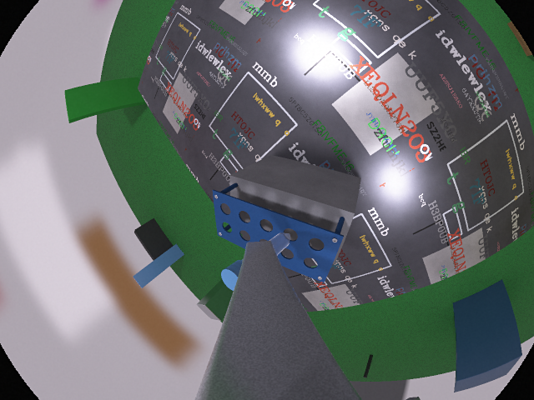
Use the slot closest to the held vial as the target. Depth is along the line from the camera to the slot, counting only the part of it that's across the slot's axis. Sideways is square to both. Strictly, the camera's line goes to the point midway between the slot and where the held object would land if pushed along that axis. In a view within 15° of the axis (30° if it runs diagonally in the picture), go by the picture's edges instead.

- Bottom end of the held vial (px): (288, 235)
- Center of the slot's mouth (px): (290, 235)
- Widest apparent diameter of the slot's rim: 16 px
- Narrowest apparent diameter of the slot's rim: 11 px
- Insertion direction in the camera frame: [0.49, -0.42, 0.76]
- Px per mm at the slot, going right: 1.2
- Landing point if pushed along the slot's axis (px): (289, 234)
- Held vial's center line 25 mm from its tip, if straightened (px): (274, 253)
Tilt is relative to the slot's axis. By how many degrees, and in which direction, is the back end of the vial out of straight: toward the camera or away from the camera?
9.9°, toward the camera
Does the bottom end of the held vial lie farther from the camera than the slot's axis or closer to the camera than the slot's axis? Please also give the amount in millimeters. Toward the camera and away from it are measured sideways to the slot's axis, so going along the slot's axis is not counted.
0.2 mm closer
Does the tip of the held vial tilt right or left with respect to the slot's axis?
Right
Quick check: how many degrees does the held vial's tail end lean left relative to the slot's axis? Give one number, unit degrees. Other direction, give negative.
7.9
